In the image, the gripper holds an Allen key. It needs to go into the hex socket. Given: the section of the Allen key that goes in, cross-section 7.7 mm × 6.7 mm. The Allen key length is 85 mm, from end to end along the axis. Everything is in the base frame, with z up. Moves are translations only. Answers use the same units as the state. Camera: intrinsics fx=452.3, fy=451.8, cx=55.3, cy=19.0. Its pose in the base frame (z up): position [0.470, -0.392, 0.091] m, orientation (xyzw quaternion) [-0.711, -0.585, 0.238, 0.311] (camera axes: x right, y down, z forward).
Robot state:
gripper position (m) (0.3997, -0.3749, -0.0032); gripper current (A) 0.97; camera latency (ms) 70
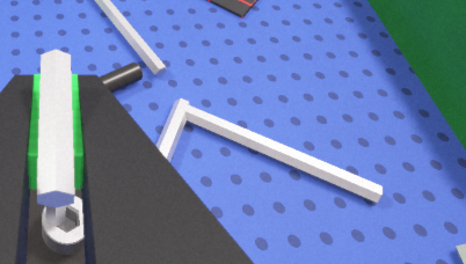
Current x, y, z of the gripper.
(0.3997, -0.3749, -0.0032)
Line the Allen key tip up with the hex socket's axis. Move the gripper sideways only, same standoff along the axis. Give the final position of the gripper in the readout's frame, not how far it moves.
(0.4011, -0.3712, -0.0032)
